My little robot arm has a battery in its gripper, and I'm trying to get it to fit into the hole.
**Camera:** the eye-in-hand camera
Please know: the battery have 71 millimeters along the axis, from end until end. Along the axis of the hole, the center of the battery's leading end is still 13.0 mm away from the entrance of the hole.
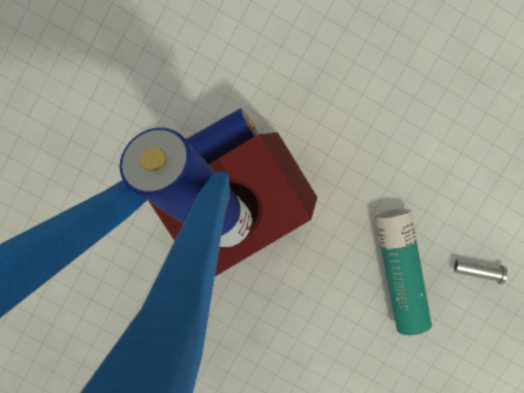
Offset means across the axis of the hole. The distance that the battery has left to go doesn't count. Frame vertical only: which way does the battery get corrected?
Toward the top
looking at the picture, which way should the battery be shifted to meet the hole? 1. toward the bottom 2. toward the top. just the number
2
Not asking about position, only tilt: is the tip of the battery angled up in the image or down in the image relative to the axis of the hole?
down
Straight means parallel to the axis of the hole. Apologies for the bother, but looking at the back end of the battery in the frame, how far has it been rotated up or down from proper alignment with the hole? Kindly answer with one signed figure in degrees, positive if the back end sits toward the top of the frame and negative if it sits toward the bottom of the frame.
+26.4°
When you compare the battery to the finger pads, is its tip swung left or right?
right
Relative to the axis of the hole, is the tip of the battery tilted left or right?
right
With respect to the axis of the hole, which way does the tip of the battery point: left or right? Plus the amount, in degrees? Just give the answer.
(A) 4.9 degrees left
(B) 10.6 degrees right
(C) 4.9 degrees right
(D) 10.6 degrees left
C
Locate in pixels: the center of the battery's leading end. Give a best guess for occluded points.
(227,222)
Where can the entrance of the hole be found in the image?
(231,209)
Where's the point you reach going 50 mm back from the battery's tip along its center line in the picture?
(181,183)
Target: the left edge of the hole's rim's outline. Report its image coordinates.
(204,209)
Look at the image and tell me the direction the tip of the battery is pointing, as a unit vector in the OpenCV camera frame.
[0.09, 0.33, 0.94]
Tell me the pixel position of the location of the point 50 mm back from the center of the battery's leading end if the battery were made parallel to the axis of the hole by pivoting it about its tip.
(192,254)
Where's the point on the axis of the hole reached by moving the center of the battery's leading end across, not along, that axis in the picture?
(224,215)
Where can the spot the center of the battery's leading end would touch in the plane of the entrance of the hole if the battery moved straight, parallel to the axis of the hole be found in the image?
(233,217)
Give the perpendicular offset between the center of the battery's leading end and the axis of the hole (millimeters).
3.5 mm
